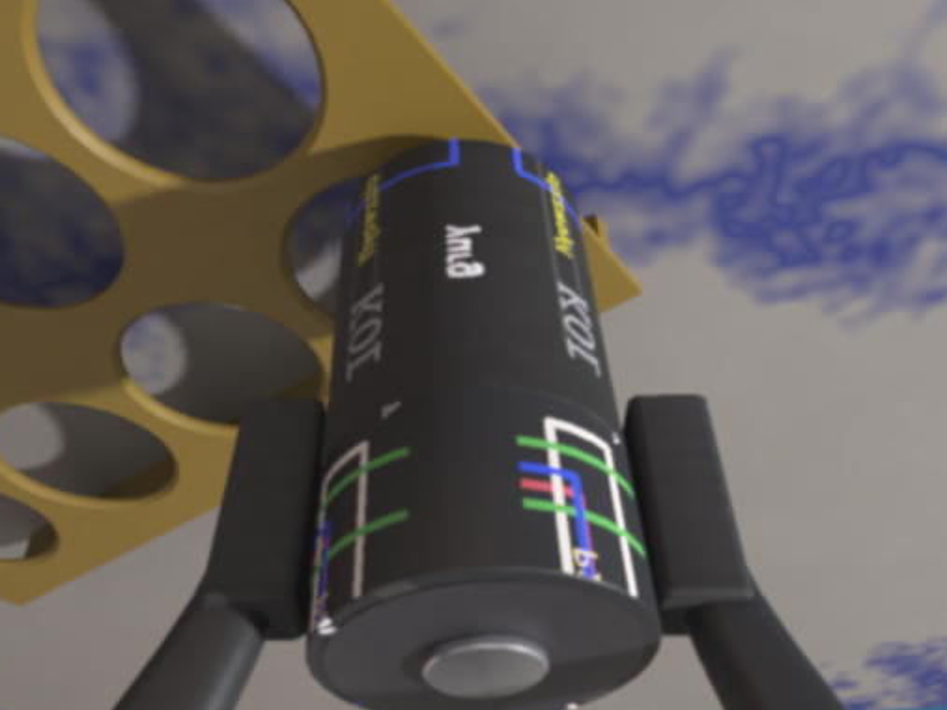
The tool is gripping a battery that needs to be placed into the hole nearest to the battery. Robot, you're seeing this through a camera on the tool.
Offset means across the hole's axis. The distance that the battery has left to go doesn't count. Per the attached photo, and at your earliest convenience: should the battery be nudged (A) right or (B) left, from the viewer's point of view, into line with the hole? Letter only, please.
B

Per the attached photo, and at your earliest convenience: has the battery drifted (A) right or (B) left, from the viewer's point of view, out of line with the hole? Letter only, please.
A

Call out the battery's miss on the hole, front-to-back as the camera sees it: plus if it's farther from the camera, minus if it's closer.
-10.1 mm

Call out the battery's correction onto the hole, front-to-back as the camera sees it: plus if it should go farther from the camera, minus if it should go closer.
+10.1 mm

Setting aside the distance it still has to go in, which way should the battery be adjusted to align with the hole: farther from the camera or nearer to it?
Farther

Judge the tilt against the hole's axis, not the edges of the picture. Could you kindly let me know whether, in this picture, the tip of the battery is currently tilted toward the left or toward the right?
The tip is tilted toward the left.

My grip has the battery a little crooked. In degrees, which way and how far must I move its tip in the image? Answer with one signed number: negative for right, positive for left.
-2°

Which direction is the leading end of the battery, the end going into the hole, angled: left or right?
left

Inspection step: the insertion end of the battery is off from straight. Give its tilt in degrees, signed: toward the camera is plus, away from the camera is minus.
-2°
